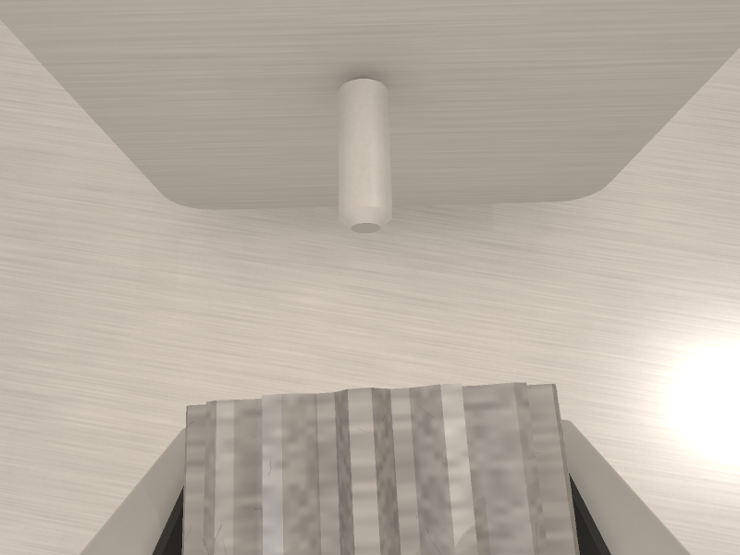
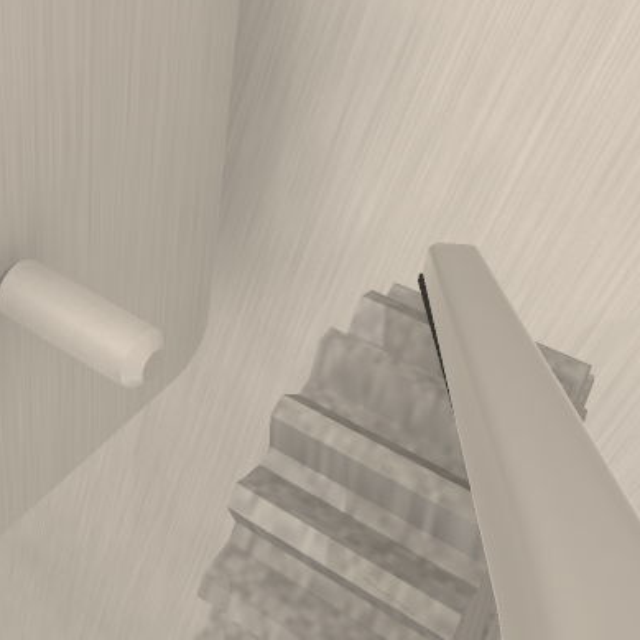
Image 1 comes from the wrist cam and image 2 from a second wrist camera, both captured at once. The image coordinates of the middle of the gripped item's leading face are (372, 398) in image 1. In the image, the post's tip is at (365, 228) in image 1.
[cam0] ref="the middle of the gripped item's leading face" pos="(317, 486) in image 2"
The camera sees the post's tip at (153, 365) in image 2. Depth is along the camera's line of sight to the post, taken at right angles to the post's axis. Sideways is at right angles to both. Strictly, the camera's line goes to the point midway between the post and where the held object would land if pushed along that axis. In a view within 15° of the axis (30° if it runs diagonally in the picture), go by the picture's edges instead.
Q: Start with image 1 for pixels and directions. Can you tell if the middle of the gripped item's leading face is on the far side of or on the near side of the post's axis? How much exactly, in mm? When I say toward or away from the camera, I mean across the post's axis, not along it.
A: 4 mm to the near side

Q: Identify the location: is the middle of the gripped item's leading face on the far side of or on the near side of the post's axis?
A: Near side

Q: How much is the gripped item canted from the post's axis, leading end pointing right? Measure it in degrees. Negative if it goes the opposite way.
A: -2.1

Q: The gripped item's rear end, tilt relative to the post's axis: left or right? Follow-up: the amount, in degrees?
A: 2.1 degrees right

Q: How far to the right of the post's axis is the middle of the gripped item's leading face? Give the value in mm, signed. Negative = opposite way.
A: 1

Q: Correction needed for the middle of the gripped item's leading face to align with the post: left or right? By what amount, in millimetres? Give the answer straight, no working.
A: 1 mm left
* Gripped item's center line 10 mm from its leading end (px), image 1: (376, 473)
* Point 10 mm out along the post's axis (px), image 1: (366, 288)
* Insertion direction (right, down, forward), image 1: [-0.02, -0.96, 0.26]
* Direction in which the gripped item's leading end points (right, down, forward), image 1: [-0.06, -0.96, 0.26]
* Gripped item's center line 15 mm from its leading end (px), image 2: (438, 554)
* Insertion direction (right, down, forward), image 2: [-0.81, -0.35, 0.48]
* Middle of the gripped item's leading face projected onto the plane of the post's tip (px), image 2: (135, 377)
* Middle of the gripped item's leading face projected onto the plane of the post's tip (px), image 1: (369, 219)

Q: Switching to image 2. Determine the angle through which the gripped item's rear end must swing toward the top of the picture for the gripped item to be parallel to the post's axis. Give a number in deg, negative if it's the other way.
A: -1.5

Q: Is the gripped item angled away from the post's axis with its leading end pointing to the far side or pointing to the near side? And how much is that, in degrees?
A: 1.4 degrees to the far side

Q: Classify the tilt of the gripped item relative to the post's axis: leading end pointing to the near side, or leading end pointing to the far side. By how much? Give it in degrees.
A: 1.4 degrees to the far side
